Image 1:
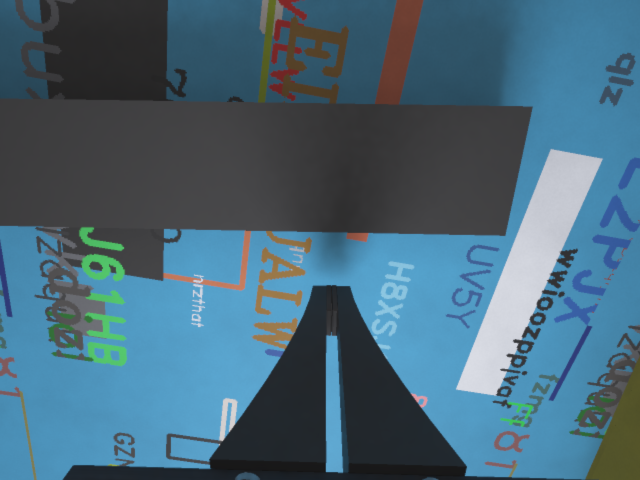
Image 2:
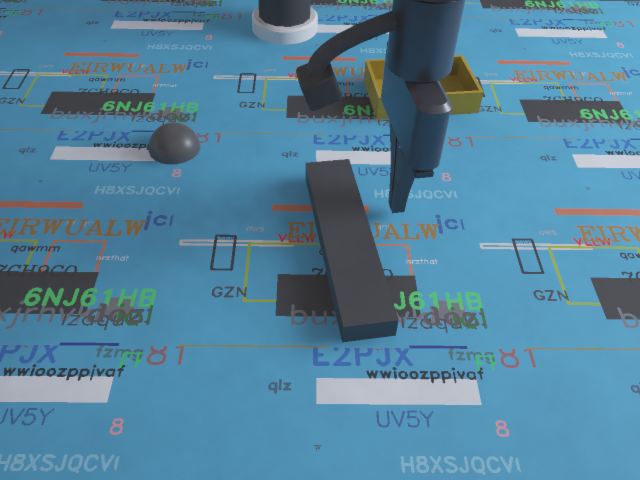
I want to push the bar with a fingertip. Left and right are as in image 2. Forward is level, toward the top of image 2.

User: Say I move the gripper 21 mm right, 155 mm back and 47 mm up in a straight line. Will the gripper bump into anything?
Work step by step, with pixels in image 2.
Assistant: Path of the gripper's tip: (396, 207) to (450, 307)
Height above the table: 9 mm to 56 mm
Nothing is in the way.
Answer: No
